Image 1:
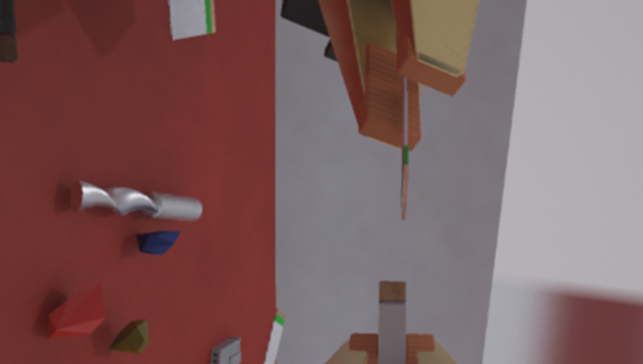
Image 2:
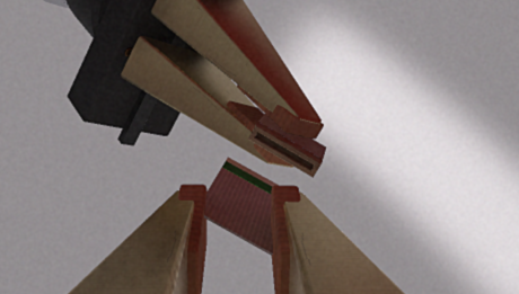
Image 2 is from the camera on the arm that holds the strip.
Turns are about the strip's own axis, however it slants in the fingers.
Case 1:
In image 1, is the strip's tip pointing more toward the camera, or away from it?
toward
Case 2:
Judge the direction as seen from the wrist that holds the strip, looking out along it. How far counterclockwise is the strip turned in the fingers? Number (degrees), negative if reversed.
-27
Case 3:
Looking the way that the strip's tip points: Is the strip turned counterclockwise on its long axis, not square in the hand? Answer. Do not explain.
no
